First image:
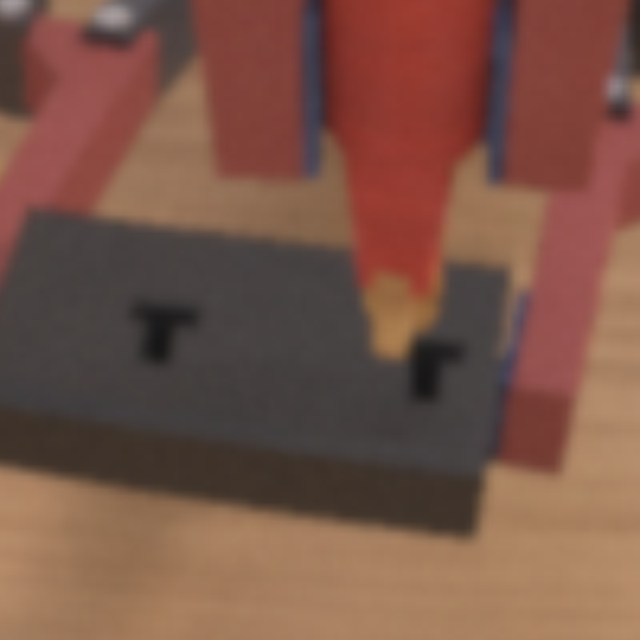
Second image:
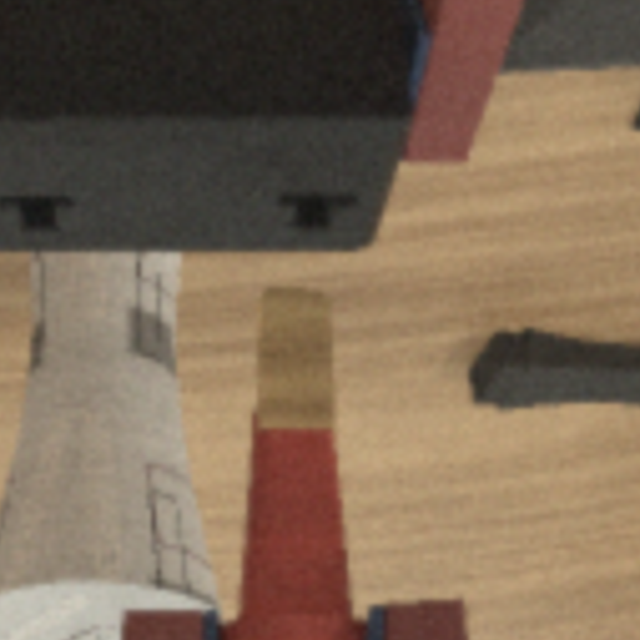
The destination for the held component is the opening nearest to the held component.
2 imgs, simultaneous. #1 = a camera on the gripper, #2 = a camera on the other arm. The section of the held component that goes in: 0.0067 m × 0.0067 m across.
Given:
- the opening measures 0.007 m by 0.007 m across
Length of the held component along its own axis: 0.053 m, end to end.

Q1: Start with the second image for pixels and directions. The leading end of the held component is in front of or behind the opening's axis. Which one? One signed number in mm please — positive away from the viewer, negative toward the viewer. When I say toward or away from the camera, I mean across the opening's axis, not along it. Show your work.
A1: The second image: tip at (287, 298), opening at (314, 213)
The first image: tip at (396, 334), opening at (424, 368)
Let g be the gap along the axis, d the offset away from the second image's camera, and s the offset to the right in the second image
s ≈ -2.9 mm
In the second image it looks 8.0 mm out along the axis: 0.89 g + 0.45 d + 0.01 s = 8.0
In the first image it looks 3.1 mm out along the axis: 0.53 g - 0.84 d + 0.04 s = 3.1
Solving: g = 8.3 mm, d = 1.4 mm
Answer: +1.4
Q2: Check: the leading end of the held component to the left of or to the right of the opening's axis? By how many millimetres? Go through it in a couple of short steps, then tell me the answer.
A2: Tip at (287, 298), opening at (314, 213)
Gap along the axis ≈ 8.2 mm
Pushed straight in, it lands at (284, 221)
Its miss has a component of 29.8 px to the left
Scale that way ≈ 10.17 px/mm
Offset = 29.8 / 10.17 = 2.9 mm
Answer: Left, 2.9 mm
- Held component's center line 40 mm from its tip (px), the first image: (407, 39)
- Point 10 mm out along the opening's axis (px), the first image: (428, 312)
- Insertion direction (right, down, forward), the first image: [0.05, 0.68, 0.73]
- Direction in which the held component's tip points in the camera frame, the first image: [0.05, 0.69, 0.73]
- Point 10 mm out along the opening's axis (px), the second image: (319, 308)
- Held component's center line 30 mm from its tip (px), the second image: (293, 611)
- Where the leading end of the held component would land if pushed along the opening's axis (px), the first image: (394, 380)
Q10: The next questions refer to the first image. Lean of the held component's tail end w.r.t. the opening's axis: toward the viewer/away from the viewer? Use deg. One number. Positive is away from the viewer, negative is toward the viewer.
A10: 0
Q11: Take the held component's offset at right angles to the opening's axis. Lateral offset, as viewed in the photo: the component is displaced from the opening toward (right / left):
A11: Left
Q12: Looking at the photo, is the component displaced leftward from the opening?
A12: Yes
